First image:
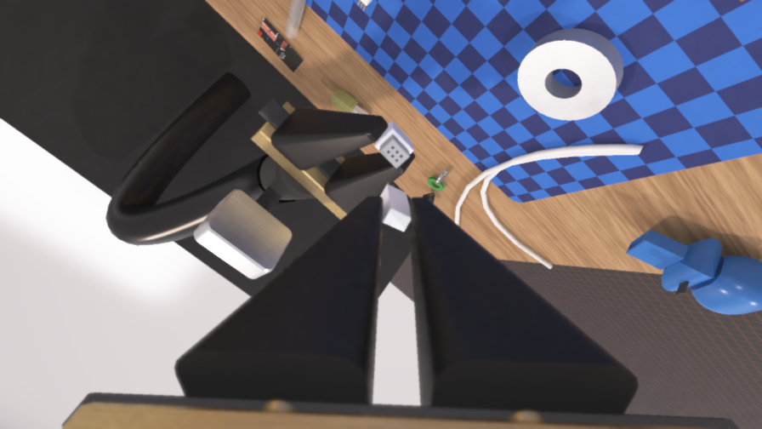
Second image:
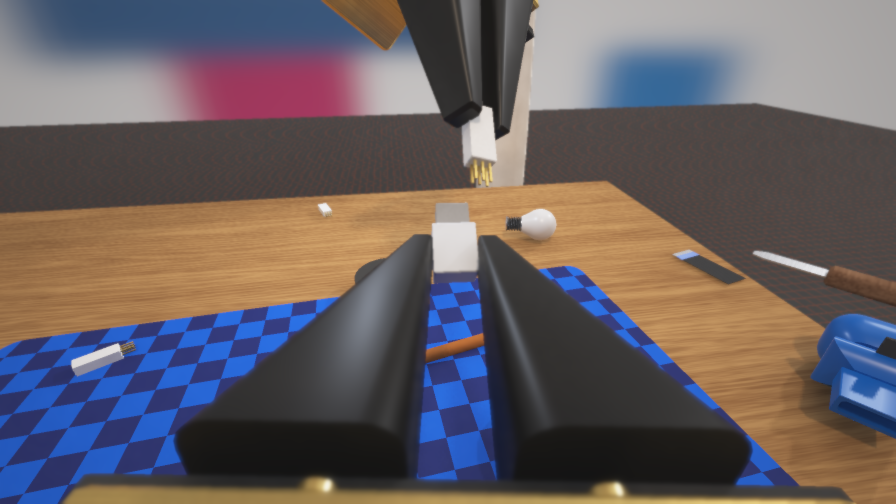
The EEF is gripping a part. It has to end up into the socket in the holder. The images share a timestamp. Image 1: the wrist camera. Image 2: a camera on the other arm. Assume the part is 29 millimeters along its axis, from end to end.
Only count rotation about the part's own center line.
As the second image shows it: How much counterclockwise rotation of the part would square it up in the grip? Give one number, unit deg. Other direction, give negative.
-27
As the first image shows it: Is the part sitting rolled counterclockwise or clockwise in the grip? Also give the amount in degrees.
clockwise, 27°
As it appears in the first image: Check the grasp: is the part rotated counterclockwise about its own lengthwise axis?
no
